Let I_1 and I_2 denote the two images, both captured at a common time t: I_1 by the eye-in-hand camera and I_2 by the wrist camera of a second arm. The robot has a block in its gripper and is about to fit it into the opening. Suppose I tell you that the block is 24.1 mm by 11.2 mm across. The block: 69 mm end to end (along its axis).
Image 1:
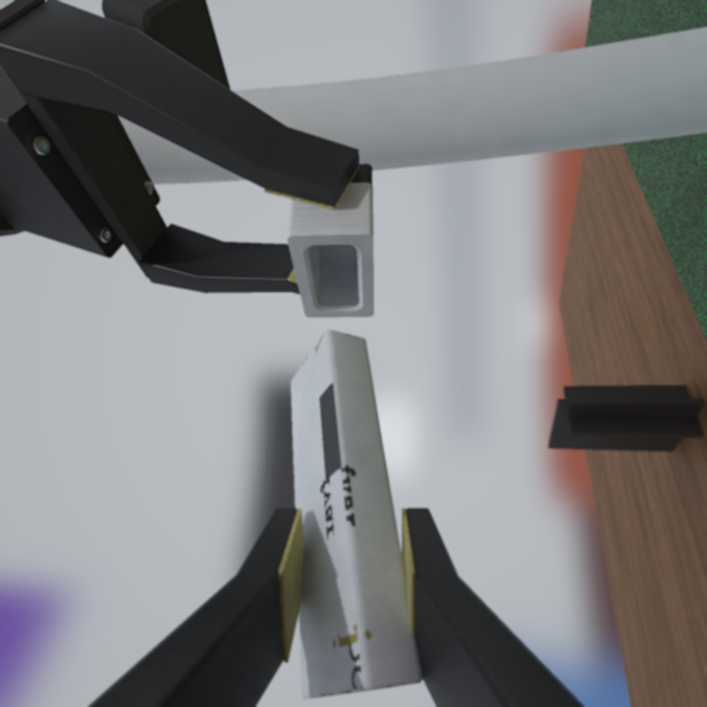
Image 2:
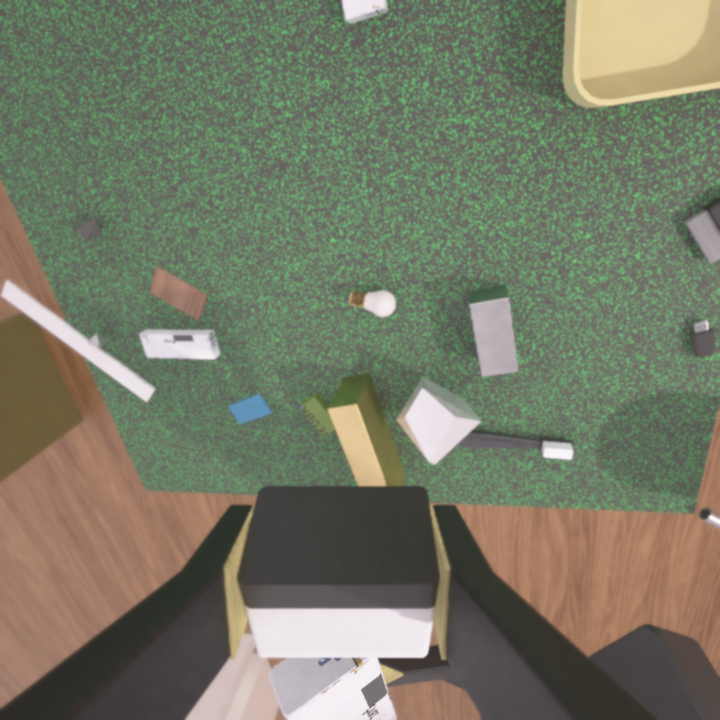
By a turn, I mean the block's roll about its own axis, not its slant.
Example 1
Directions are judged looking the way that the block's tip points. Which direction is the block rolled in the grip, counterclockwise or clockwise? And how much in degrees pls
clockwise, 30.2°
